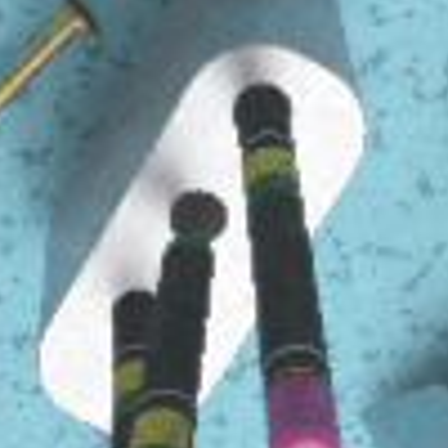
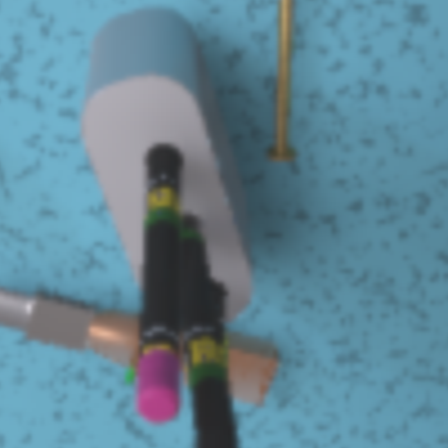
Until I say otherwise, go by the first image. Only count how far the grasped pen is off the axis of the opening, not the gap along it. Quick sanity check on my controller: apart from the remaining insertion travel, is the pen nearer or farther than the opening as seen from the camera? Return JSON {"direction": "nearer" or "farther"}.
{"direction": "farther"}

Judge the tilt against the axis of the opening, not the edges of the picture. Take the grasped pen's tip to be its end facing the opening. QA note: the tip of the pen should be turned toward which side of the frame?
Left
